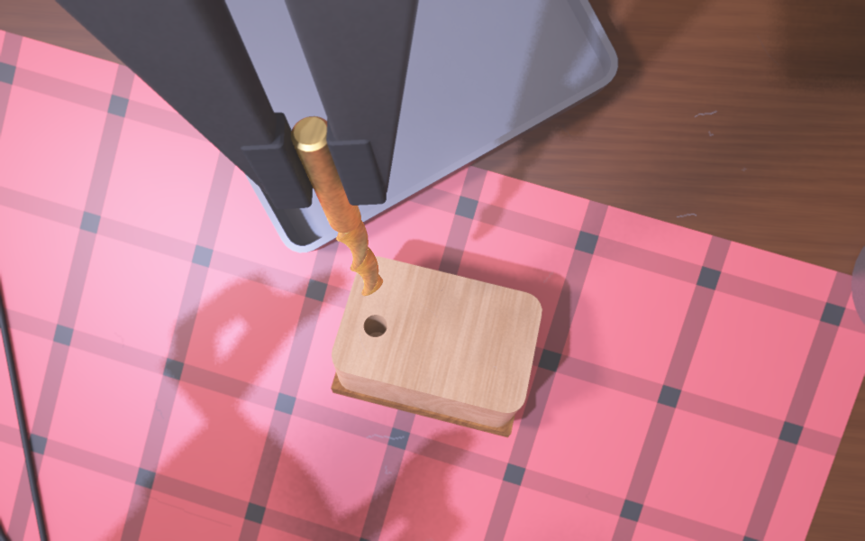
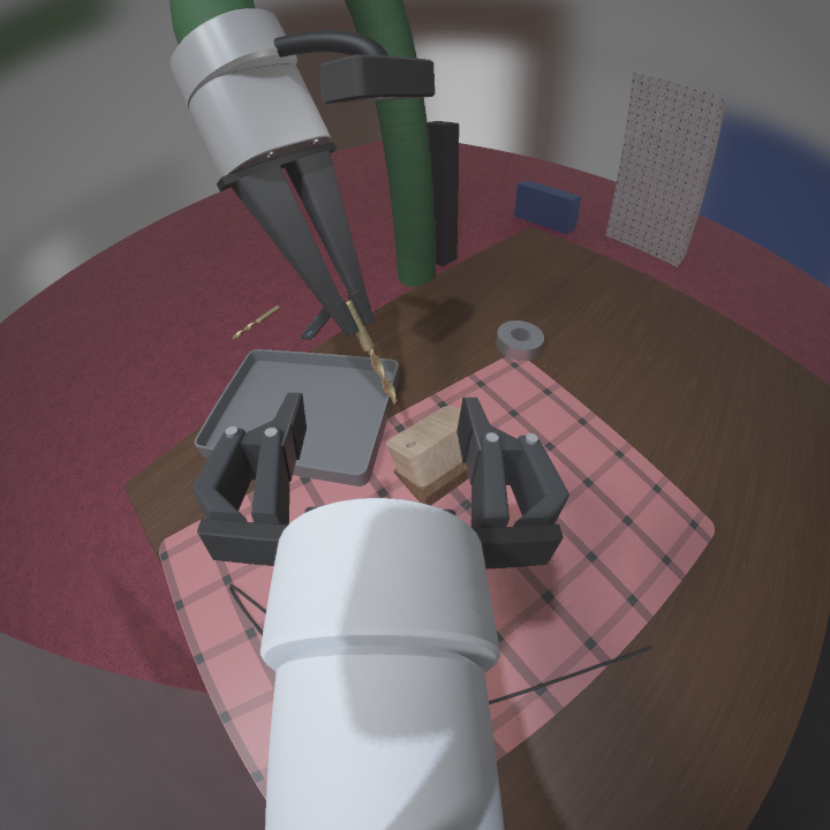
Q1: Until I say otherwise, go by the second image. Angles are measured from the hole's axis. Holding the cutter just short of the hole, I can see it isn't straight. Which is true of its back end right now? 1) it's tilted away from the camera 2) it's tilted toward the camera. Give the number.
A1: 2
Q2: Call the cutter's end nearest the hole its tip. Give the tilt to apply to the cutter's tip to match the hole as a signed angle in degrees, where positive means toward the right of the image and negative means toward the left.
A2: -5°
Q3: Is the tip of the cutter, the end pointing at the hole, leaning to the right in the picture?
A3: Yes
